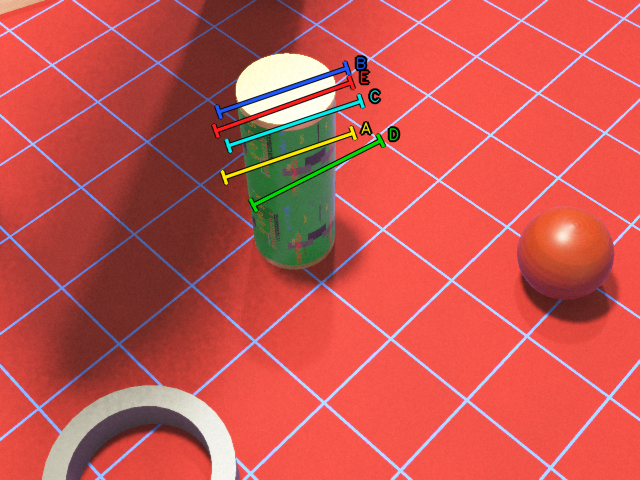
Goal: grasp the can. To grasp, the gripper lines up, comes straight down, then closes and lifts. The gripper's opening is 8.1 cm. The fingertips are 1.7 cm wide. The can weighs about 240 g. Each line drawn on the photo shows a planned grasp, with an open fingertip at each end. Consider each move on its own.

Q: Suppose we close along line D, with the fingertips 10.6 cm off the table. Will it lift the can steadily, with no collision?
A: No.

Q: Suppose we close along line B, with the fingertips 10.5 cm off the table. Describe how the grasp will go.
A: It slips out as the fingers close.
